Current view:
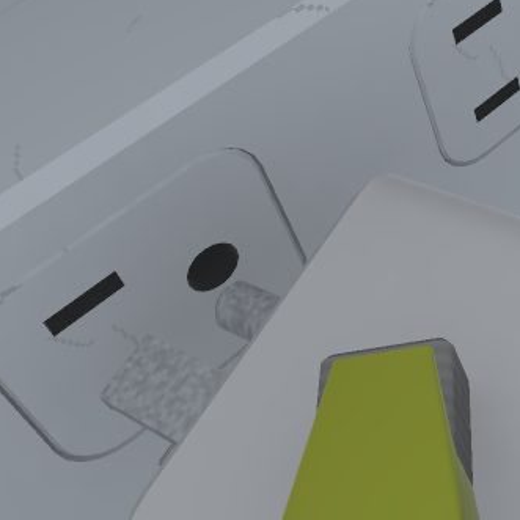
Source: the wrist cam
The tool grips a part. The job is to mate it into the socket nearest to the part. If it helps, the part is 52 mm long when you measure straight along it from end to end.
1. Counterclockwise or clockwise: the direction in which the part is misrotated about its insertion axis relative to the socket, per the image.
counterclockwise

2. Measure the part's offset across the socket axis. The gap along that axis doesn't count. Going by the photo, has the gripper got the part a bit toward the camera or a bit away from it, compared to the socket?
A bit away from the camera, 3.3 mm.

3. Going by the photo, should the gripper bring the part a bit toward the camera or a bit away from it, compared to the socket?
A bit toward the camera, 3.3 mm.

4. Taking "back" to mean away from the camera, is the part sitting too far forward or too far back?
too far back

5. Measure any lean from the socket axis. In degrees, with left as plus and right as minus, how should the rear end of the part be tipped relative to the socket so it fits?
+20°

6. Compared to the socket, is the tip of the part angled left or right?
Left.

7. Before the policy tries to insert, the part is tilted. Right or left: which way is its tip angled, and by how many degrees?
Left, 20 degrees
